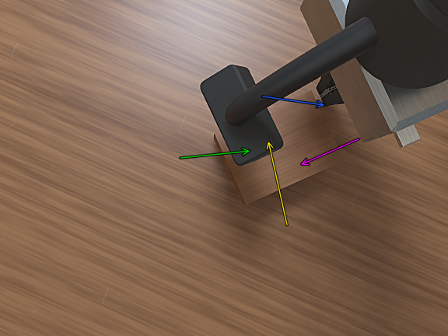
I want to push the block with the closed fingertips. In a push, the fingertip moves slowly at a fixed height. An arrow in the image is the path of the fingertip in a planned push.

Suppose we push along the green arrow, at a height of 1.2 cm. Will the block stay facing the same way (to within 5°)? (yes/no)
yes

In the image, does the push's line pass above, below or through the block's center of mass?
Through it

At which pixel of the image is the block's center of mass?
(275, 149)
